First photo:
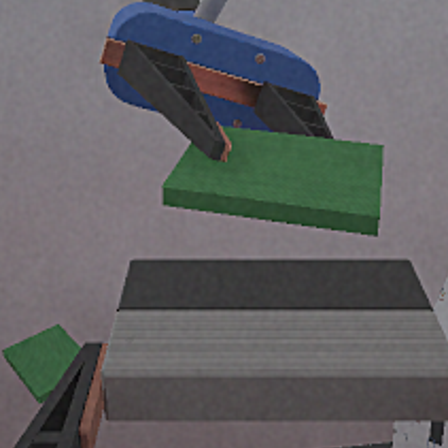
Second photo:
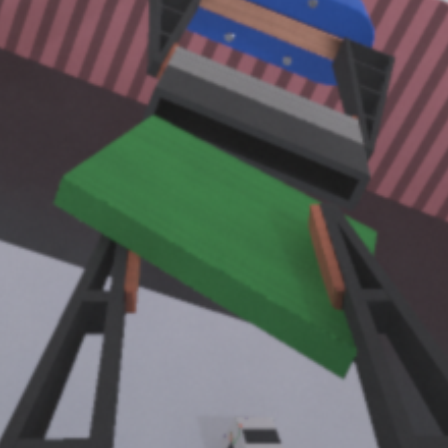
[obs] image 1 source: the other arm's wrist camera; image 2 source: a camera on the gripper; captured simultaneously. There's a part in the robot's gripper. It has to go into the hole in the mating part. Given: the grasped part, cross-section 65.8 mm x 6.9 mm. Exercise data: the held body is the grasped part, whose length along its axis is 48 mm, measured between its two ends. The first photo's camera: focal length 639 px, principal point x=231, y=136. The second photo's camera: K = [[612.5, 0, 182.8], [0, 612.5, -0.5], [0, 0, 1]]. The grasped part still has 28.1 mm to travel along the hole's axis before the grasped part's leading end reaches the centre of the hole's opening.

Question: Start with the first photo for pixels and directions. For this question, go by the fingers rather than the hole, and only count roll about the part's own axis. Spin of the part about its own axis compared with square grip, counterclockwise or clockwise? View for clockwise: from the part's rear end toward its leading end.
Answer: Clockwise
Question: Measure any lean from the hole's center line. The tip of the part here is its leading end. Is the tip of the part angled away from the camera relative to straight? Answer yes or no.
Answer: yes
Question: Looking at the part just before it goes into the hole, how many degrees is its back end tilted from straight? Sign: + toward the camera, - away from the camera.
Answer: +2°
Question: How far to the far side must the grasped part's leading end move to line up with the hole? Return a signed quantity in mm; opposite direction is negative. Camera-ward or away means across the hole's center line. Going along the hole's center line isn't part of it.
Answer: 5.6
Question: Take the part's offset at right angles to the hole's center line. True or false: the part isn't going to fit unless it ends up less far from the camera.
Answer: False
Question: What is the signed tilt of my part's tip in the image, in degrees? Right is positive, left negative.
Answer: -14°
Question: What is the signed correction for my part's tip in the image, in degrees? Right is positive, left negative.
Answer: 14°
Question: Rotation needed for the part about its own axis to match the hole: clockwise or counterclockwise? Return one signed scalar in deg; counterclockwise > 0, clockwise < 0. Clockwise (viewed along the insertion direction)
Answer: -1
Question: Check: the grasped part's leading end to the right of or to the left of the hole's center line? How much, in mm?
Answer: Right, 1.0 mm
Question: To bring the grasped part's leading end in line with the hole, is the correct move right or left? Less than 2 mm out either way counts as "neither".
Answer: neither
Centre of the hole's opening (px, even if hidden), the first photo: x=269, y=282
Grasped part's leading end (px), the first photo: x=266, y=210
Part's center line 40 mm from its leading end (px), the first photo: x=287, y=151
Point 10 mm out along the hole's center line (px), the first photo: x=267, y=260
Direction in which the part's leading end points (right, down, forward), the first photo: [-0.23, 0.42, -0.88]
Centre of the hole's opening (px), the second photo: x=253, y=148
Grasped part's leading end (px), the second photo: x=253, y=180
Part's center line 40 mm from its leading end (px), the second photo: x=205, y=252
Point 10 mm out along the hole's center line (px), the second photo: x=251, y=164
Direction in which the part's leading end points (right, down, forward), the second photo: [0.36, -0.10, 0.93]
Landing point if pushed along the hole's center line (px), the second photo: x=259, y=133
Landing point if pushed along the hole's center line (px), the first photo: x=272, y=263
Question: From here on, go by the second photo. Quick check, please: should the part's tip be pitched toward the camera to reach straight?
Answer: Yes
